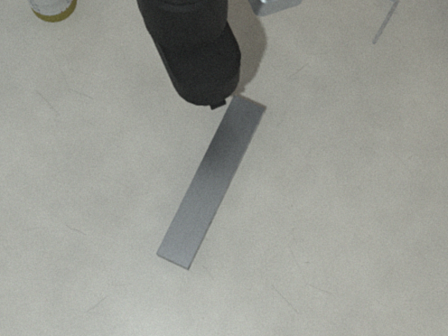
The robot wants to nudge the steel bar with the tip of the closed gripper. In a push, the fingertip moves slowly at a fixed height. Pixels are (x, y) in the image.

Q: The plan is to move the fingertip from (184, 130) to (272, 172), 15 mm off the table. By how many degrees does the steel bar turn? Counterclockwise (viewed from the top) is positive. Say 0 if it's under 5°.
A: -43
